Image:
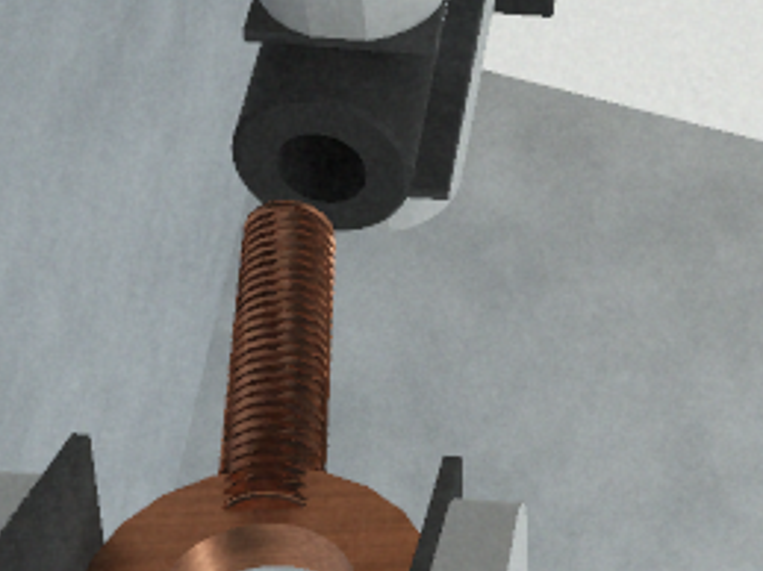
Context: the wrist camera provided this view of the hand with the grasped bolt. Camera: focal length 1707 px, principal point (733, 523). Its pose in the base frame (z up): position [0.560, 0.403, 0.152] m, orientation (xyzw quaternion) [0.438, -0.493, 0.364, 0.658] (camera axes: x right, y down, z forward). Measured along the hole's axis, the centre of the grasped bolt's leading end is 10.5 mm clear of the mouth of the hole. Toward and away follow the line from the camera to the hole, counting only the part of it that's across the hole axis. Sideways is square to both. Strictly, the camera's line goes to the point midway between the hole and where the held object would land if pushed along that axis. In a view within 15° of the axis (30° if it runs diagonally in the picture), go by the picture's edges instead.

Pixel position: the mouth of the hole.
(321, 168)
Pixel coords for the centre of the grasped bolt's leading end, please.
(289, 233)
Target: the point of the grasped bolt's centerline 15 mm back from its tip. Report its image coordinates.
(278, 395)
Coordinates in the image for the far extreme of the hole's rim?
(313, 200)
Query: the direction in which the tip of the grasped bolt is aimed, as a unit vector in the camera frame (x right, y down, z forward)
[-0.12, -0.75, 0.65]
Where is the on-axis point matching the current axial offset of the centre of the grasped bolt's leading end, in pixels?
(295, 273)
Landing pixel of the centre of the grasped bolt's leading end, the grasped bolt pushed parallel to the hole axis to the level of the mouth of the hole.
(316, 128)
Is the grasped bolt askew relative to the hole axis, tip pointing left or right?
left
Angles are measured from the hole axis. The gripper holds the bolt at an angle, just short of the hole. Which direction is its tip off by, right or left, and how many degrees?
Left, 6 degrees
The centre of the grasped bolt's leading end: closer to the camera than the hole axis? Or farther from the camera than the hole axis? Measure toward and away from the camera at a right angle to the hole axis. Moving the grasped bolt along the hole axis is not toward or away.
closer
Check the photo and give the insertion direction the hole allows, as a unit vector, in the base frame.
[0.53, -0.85, -0.07]
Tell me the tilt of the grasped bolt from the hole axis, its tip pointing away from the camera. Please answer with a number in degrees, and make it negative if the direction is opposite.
6
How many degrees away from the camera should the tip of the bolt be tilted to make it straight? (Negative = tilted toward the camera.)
-6°
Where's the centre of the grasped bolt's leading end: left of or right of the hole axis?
left
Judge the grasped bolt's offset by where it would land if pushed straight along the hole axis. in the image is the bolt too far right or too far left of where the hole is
too far left
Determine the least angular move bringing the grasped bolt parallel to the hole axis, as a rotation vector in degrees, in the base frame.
[-6, -4, 5]
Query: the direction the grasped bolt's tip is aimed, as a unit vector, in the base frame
[0.44, -0.88, -0.20]
